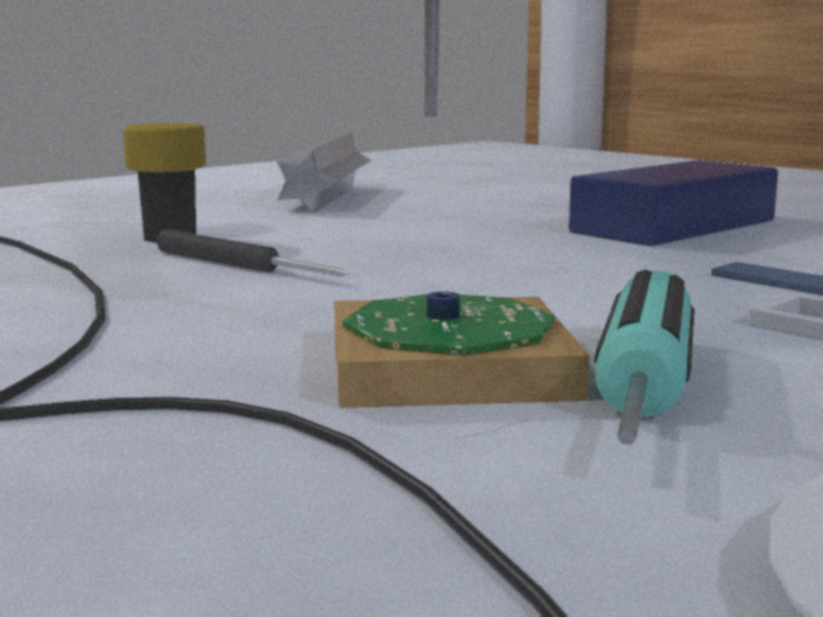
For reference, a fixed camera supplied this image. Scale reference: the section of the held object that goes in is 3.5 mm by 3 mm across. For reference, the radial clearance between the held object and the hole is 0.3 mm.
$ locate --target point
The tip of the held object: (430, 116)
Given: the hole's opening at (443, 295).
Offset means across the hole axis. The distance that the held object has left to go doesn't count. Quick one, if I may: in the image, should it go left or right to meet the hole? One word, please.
right
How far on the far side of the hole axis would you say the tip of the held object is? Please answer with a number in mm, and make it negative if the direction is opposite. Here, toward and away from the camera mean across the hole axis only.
9.5
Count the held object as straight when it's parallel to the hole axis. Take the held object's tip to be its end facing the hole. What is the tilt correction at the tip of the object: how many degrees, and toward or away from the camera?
8° toward the camera
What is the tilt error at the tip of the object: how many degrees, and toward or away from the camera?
8° away from the camera
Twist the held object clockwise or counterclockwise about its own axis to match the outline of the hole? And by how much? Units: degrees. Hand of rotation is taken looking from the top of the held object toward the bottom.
Hard to tell from this view: somewhere between 3° clockwise and 39° counterclockwise. A closer look or another angle would help.
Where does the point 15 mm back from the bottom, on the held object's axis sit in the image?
(431, 52)
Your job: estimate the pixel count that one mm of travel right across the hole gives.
4.2
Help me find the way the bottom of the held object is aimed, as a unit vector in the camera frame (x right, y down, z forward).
[0.00, 0.93, 0.38]
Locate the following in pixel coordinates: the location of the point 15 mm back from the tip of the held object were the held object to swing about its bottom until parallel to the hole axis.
(431, 51)
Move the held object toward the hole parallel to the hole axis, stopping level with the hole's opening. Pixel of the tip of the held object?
(429, 286)
